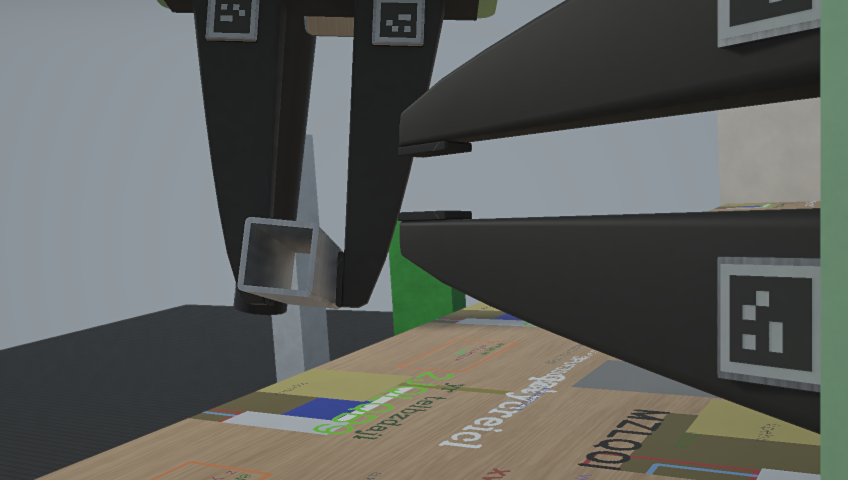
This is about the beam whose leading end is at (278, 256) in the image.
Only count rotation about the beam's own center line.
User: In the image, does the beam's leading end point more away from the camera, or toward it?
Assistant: Toward

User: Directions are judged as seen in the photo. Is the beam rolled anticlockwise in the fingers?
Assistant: No

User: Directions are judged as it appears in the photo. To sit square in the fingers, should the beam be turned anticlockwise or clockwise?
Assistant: Anticlockwise

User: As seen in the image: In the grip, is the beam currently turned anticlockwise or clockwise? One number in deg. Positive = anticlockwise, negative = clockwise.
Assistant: -4
